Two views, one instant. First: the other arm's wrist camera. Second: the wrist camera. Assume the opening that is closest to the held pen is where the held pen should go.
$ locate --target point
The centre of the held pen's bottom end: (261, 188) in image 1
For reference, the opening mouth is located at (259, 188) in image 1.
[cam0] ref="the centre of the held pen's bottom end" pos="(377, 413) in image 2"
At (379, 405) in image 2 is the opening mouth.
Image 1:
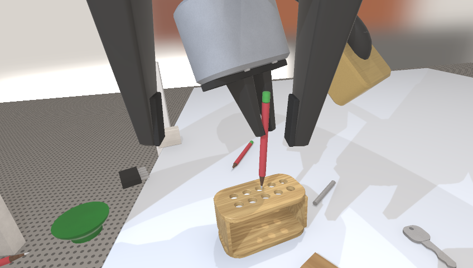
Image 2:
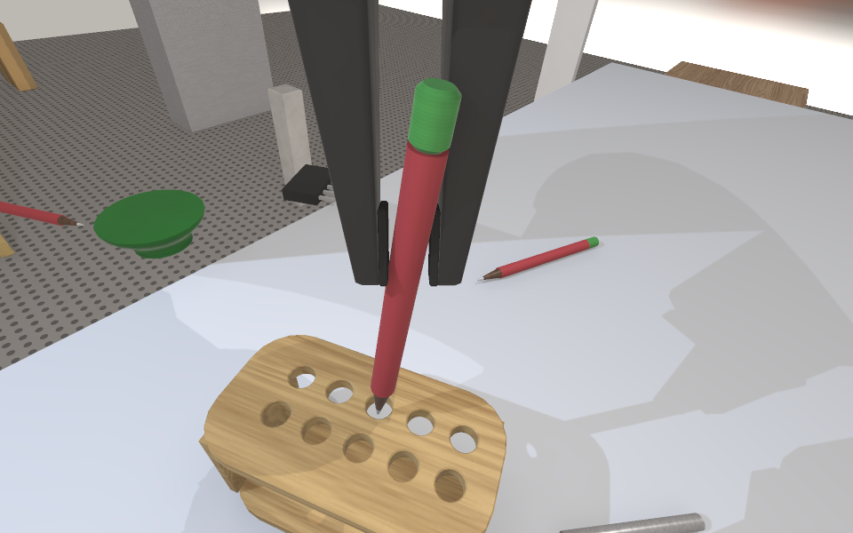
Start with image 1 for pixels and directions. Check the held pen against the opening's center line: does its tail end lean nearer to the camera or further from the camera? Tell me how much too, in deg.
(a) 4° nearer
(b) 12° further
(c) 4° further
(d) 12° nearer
c
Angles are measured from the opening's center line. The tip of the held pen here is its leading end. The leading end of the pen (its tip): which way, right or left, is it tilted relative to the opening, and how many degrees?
Left, 5°
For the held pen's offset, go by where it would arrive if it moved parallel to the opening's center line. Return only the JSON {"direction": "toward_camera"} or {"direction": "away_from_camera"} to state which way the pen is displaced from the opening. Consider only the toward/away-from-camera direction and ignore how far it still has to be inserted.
{"direction": "toward_camera"}
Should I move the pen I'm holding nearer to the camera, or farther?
I should move it farther.
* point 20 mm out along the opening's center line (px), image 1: (258, 171)
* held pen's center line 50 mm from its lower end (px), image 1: (263, 143)
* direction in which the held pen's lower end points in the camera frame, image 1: [-0.01, 0.94, 0.34]
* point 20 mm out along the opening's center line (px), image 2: (378, 369)
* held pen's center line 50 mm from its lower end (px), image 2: (397, 307)
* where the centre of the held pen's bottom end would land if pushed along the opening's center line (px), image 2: (377, 415)
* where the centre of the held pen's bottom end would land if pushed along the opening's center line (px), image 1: (261, 189)
